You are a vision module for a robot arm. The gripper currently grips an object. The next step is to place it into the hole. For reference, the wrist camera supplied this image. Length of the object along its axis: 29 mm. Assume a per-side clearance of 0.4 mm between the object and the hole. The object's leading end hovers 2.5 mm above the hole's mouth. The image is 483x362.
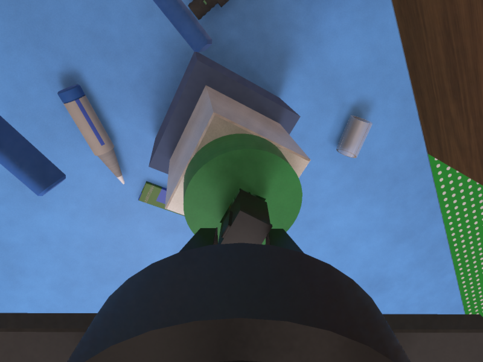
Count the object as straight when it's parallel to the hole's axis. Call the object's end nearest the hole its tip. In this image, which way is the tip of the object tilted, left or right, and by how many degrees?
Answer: Right, 7 degrees

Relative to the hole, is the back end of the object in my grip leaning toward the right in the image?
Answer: No

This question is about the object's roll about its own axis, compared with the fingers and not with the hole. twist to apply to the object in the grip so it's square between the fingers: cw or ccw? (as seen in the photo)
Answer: ccw

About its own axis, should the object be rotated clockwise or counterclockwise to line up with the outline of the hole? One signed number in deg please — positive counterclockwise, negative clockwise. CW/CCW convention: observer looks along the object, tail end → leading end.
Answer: 0

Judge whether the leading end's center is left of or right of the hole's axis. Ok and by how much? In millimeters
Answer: Right, 0.2 mm

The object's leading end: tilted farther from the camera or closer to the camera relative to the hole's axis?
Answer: Farther

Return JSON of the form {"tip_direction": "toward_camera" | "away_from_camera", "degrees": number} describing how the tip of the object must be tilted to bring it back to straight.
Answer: {"tip_direction": "toward_camera", "degrees": 12}

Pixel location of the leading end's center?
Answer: (243, 212)

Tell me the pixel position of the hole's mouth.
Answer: (242, 210)

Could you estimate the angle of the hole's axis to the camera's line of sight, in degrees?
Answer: 34 degrees

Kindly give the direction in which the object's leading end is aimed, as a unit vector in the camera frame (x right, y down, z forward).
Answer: [0.00, -0.31, 0.95]

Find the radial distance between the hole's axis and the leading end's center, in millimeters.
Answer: 0.3 mm
